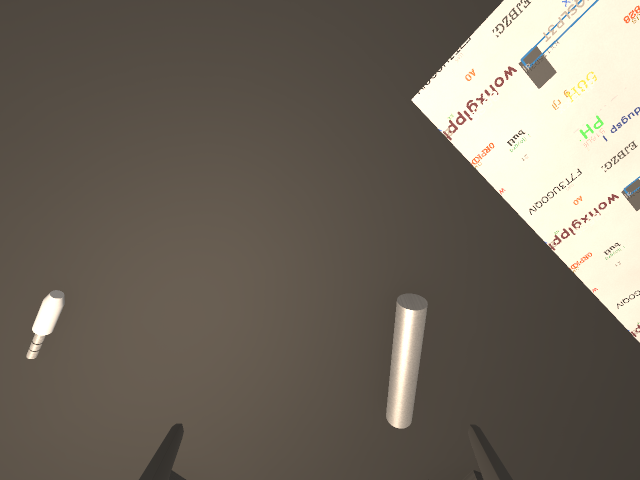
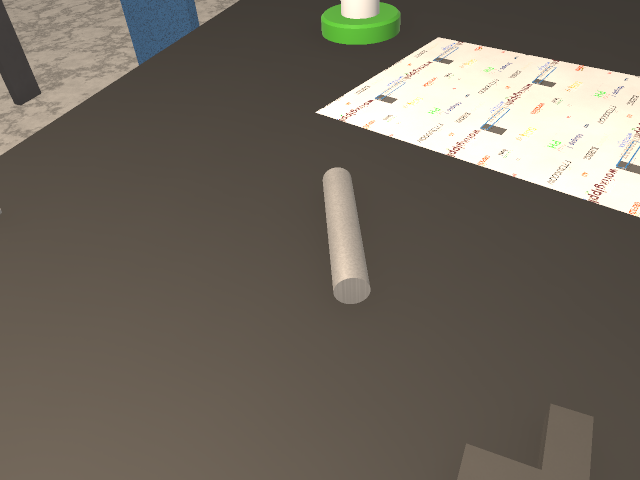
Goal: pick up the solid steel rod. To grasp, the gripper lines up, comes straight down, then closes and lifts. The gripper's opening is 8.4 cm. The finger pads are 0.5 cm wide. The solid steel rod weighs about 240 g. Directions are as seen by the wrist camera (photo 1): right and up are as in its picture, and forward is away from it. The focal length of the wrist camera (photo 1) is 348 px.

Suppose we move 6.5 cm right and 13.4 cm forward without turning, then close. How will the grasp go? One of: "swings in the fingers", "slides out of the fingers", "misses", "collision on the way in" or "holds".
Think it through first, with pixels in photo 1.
Open fingertips: (355, 321) and (480, 321)
Their height above the table: 0.7 cm
Way in: clear.
The fingers overlap it by 1.3 cm from their tips.
Width at the pads: 1.9 cm
Once gripped, the pads press on it head-on.
Weight: about 240 g
Center of mass: (404, 364), 3.5 cm horizontally from the middle of where it's gripped
The pads can hold that.
Answer: holds
